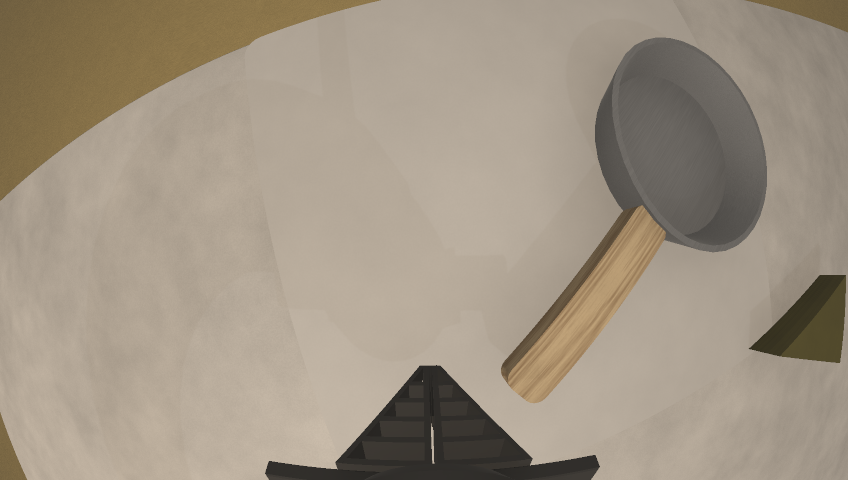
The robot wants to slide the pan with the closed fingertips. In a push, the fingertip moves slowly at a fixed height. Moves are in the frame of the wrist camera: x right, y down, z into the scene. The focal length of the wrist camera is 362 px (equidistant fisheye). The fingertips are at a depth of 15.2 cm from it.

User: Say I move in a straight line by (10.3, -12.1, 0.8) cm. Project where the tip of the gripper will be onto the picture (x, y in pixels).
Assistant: (627, 117)

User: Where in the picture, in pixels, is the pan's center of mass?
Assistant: (674, 158)

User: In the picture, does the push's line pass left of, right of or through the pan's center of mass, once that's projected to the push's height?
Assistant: Left of it

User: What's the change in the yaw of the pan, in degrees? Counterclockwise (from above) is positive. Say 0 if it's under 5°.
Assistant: -19
